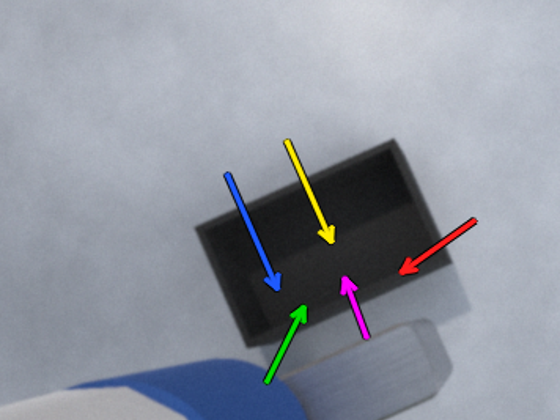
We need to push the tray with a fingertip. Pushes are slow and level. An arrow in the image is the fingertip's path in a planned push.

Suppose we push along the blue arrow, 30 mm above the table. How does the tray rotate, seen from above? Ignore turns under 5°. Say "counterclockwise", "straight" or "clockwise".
counterclockwise

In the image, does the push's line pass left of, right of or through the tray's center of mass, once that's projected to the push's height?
Left of it

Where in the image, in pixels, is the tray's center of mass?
[332, 246]

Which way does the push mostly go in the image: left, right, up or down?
down

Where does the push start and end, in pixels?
From [227, 174] to [277, 288]
